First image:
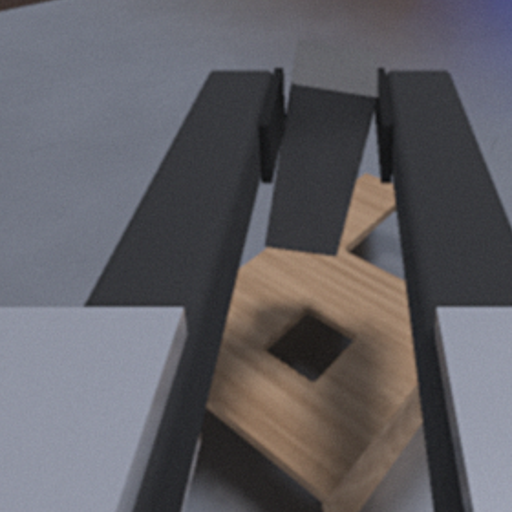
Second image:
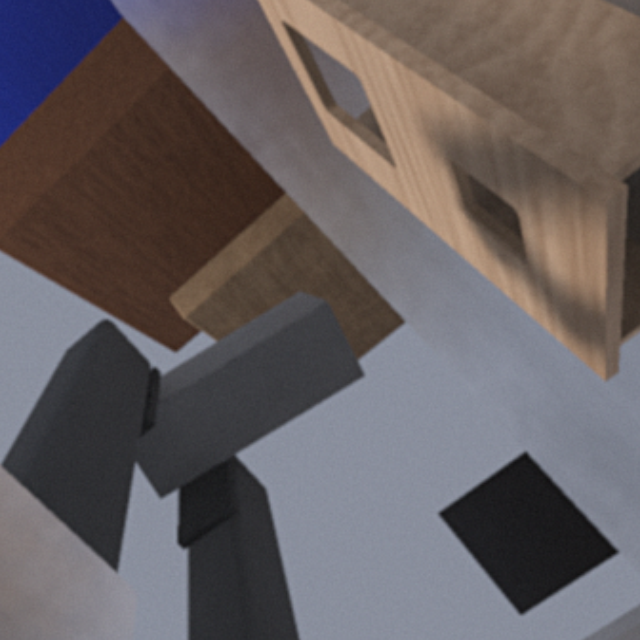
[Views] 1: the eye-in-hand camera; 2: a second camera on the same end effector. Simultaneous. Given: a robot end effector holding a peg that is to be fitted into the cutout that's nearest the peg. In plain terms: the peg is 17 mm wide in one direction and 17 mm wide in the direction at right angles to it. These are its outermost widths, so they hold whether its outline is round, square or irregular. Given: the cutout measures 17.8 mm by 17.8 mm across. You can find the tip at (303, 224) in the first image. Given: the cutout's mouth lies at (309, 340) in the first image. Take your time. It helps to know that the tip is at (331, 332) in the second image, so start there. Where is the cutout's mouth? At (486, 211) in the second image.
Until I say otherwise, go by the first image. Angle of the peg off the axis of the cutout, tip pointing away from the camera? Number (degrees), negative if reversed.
+10
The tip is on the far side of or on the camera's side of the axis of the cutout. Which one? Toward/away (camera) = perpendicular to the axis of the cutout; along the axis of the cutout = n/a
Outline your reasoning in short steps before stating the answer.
The first image: tip at (303, 224), cutout at (309, 340)
The second image: tip at (331, 332), cutout at (486, 211)
Let g be the gap along the axis, d the offset away from the first image's camera, and s the offset to the right in the first image
s ≈ 0.3 mm
In the first image it looks 25.7 mm out along the axis: 0.68 g + 0.73 d = 25.7
In the second image it looks 34.4 mm out along the axis: 0.96 g + 0.26 d - 0.07 s = 34.4
Solving: g = 35.2 mm, d = 2.4 mm
So: far side
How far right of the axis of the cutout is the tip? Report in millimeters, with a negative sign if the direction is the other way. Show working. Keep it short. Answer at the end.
Tip at (303, 224), cutout at (309, 340)
Gap along the axis ≈ 35.1 mm
Pushed straight in, it lands at (310, 332)
Its miss has a component of 1.2 px right
Scale that way ≈ 3.84 px/mm
Offset = 1.2 / 3.84 = 0.3 mm
So: +0.3
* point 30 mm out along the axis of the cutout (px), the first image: (303, 248)
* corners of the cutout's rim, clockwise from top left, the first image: (261, 346), (306, 304), (358, 334), (313, 381)
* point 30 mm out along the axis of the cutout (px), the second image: (355, 318)
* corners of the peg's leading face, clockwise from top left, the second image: (298, 290), (327, 301), (366, 377), (334, 358)
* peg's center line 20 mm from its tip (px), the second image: (245, 384)
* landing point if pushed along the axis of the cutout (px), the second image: (480, 210)
